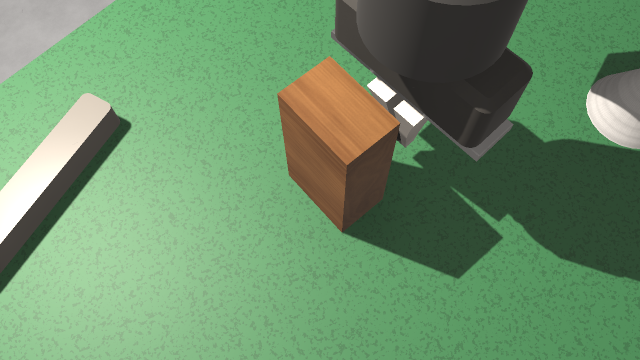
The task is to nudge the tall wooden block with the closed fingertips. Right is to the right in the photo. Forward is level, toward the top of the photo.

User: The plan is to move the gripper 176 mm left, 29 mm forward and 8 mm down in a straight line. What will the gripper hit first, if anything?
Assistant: The tall wooden block
